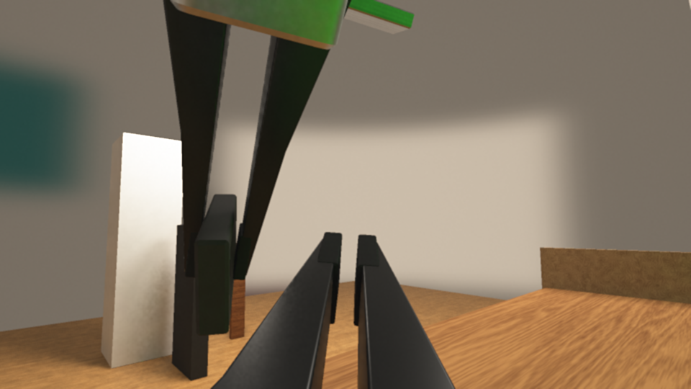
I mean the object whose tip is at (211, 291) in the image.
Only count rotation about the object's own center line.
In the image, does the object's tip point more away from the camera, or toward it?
Toward

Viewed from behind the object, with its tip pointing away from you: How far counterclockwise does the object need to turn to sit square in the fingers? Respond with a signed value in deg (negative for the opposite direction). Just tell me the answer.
8

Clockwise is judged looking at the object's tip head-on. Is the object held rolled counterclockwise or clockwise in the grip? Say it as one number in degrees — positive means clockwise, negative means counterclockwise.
-8
